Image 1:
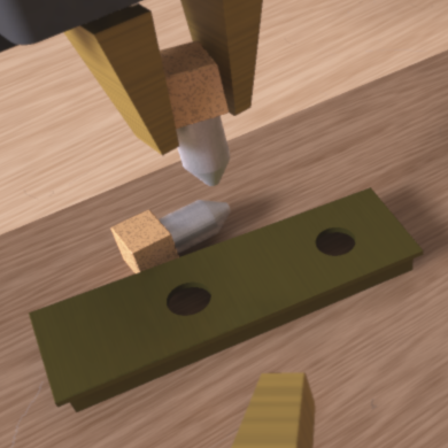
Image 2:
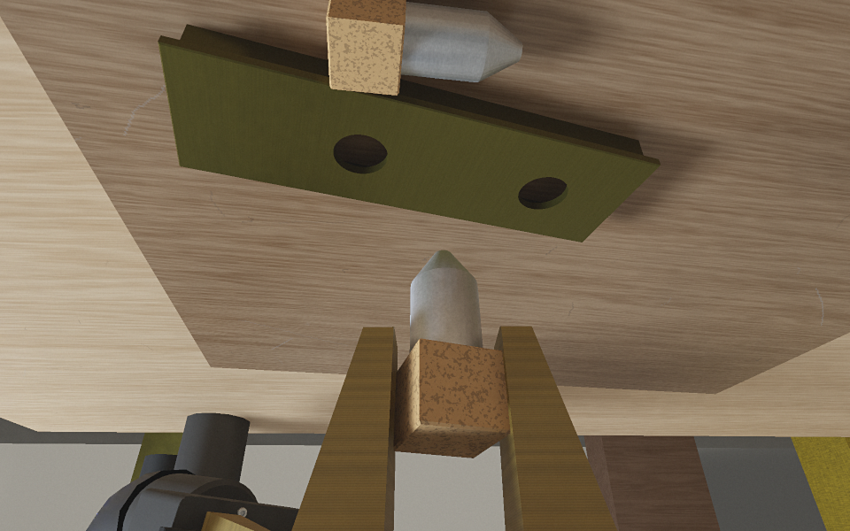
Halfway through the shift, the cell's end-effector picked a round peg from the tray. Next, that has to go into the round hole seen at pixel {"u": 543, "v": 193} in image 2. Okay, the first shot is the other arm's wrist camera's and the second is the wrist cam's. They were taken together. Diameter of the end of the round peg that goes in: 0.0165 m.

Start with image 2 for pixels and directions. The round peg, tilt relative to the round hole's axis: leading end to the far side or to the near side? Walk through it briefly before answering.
If it were straight, the round peg would be seen about 57° from end-on
It's seen about 52° from end-on
Its rear end leans 57 - 52 = 5° to the near side, so its leading end points to the far side
Final answer: Far side

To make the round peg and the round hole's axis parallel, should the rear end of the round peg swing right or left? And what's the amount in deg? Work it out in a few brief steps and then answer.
Leading end at (442, 255)
30 mm back along its center line: (446, 362)
If it were straight, that would be at (445, 366)
The difference has a component of 2.8 px right
At about 4.43 px/mm, that's 2.8 / 4.43 = 0.6 mm
Its rear end leans asin(0.6 / 30) = 1° that way, so its leading end points left
Final answer: Left, 1°

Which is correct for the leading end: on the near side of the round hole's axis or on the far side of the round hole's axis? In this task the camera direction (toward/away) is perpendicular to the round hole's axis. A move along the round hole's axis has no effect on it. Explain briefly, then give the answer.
Image 2: leading end at (442, 255), round hole at (543, 193)
Image 1: leading end at (213, 182), round hole at (335, 241)
Let g be the gap along the axis, d the offset away from image 2's camera, and s the offset to the right in image 2
s ≈ -30.8 mm
In image 2 it looks 10.7 mm out along the axis: 0.78 g + 0.63 d + 0.07 s = 10.7
In image 1 it looks 24.3 mm out along the axis: 0.7 g - 0.44 d + 0.56 s = 24.3
Solving: g = 40.6 mm, d = -29.8 mm
Final answer: Near side
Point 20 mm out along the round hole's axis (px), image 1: (332, 205)
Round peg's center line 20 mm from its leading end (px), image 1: (199, 134)
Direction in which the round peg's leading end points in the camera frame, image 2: [-0.01, -0.80, 0.59]
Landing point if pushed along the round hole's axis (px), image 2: (440, 143)
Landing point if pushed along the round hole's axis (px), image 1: (232, 258)

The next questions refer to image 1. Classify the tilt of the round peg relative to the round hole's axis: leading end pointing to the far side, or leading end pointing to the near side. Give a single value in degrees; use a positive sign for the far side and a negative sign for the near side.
-4
